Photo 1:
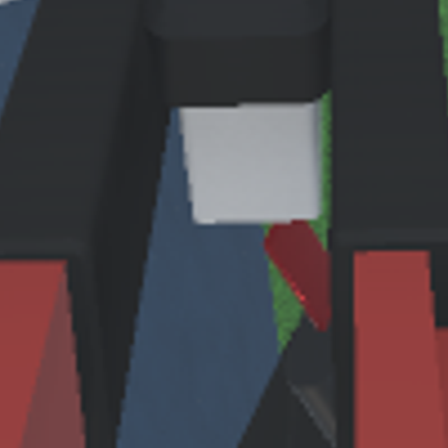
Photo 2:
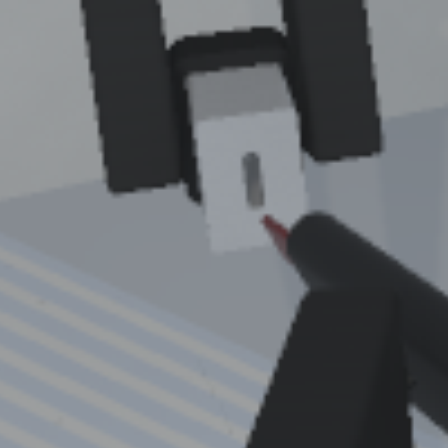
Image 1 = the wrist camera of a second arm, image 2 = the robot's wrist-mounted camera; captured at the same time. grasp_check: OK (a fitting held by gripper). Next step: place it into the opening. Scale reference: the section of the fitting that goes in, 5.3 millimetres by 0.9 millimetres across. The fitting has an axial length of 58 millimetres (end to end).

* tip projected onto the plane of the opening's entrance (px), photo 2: (263, 189)
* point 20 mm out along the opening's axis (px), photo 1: (272, 290)
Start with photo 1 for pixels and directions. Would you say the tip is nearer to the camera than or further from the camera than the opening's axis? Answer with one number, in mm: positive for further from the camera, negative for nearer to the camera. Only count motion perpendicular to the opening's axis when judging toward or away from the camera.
0.9
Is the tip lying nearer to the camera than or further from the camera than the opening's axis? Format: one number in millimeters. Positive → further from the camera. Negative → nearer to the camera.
0.9
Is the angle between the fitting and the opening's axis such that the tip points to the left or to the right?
left
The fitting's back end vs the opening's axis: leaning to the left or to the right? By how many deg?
right, 19°
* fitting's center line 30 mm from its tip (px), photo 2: (439, 360)
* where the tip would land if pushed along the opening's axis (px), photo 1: (270, 134)
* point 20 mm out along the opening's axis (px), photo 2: (275, 268)
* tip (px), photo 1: (277, 220)
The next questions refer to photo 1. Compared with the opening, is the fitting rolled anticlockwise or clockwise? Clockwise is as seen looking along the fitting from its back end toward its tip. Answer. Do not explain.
anticlockwise
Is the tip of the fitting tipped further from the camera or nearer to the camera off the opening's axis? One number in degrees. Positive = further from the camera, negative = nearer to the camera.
3
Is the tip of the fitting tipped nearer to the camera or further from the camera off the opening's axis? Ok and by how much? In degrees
further, 3°
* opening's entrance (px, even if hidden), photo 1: (259, 145)
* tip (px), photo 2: (275, 236)
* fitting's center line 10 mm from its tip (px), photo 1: (319, 286)
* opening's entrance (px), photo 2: (253, 181)
